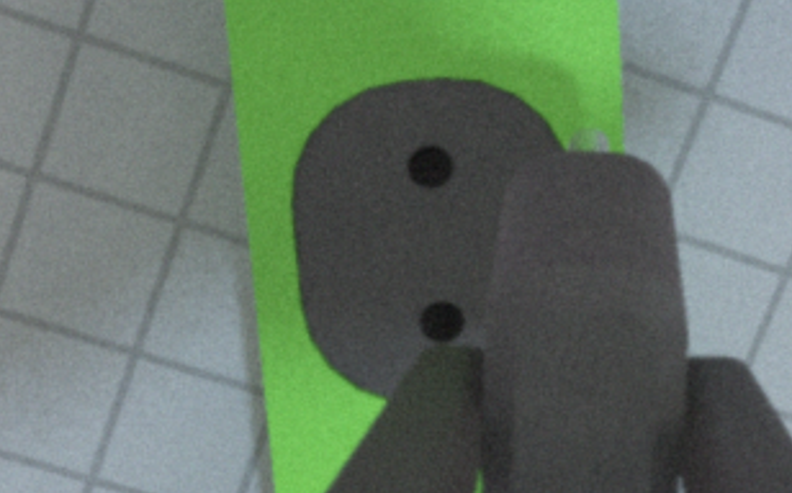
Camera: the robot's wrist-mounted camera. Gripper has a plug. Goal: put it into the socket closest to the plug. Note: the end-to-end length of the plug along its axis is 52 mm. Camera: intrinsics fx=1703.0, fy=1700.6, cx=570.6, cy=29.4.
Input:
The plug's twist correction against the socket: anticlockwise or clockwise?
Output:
The twist correction is anticlockwise.

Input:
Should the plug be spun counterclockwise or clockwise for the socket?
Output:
Counterclockwise

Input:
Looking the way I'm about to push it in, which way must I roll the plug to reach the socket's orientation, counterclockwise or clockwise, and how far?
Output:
Counterclockwise, 5°.

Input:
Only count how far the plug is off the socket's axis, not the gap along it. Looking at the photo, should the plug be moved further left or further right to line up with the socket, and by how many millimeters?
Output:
Further left, 16.8 mm

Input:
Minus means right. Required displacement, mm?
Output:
16.8 mm

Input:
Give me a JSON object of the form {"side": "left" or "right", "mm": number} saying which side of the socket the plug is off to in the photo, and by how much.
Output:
{"side": "right", "mm": 16.8}

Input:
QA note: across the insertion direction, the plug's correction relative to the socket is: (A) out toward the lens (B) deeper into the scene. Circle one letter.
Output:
B

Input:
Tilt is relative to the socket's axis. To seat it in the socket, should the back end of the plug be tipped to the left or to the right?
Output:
right

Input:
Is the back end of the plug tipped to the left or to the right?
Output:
left
